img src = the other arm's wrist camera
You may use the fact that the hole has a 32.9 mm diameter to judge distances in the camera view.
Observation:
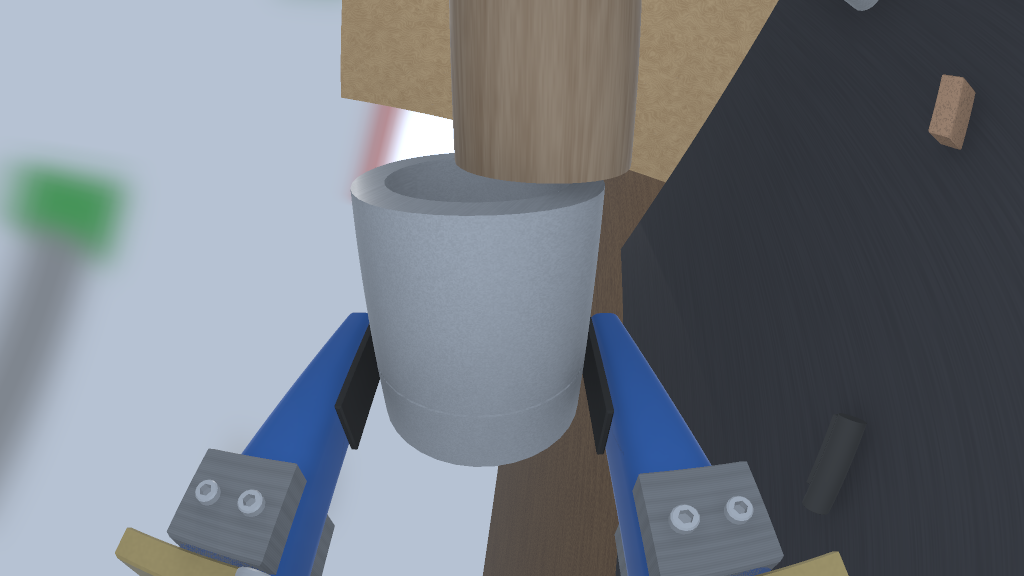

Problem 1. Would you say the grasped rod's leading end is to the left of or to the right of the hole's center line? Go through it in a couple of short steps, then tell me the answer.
Tip at (543, 157), hole at (477, 175)
Gap along the axis ≈ 3.2 mm
Pushed straight in, it lands at (542, 174)
Its miss has a component of 64.7 px to the right
Scale that way ≈ 5.64 px/mm
Offset = 64.7 / 5.64 = 11.5 mm
Final answer: Right

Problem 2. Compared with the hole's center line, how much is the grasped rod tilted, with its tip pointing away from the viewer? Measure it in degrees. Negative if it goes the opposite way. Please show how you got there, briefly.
If it were straight, the grasped rod would be seen about 79° from end-on
It's seen about 76° from end-on
Its tail end leans 79 - 76 = 3° toward the viewer, so its tip points away from the viewer
Final answer: 3

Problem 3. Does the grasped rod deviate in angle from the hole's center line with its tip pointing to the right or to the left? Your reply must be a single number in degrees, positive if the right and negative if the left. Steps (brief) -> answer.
Tip at (543, 157)
20 mm back along its center line: (544, 44)
If it were straight, that would be at (547, 44)
The difference has a component of 2.7 px to the left
At about 6.0 px/mm, that's 2.7 / 6.0 = 0.4 mm
Its tail end leans asin(0.4 / 20) = 1° that way, so its tip points to the right
Final answer: 1
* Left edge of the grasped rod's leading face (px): (455, 157)
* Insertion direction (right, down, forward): [-0.02, 0.88, 0.48]
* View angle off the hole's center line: 76°
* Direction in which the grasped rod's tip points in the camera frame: [0.00, 0.85, 0.53]
